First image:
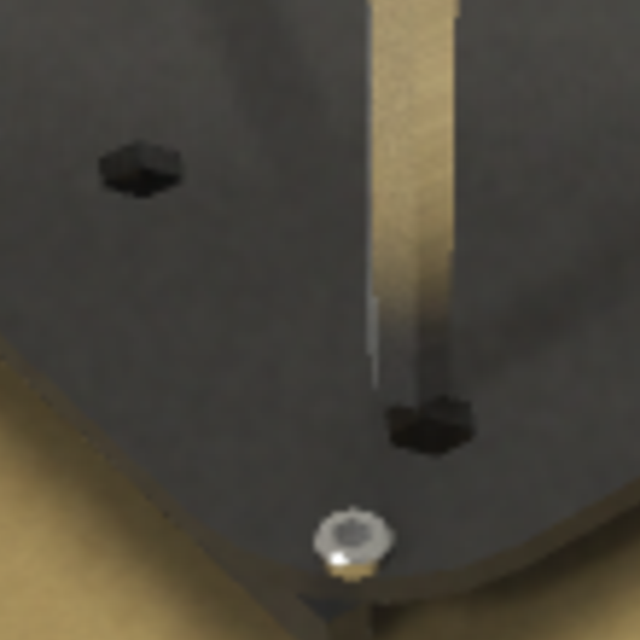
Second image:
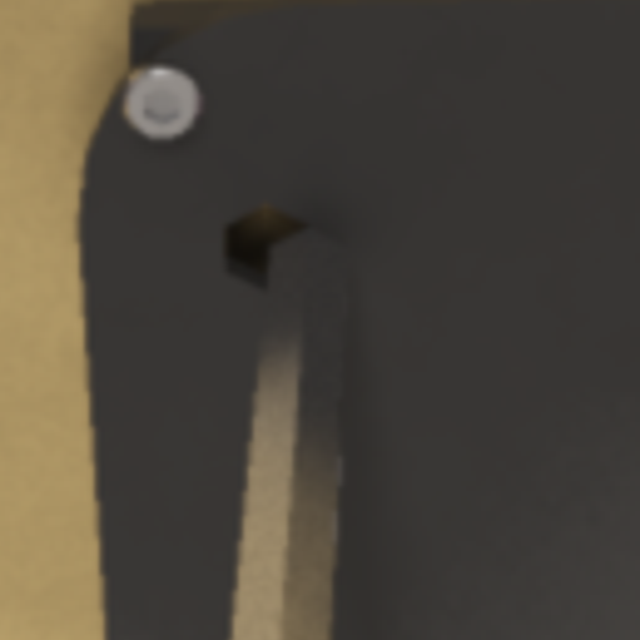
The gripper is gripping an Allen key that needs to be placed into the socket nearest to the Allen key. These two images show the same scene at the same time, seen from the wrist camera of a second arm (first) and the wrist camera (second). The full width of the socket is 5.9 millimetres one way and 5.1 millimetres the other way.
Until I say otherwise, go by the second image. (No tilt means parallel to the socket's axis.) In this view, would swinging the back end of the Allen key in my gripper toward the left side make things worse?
Yes
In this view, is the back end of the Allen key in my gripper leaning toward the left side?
Yes
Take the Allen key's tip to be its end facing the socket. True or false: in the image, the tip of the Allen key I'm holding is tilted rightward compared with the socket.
True
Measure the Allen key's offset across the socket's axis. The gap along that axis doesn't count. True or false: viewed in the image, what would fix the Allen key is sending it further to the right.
False
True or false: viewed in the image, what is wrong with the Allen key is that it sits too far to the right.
True
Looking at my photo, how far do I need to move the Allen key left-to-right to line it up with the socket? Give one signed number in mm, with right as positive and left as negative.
-2.5 mm
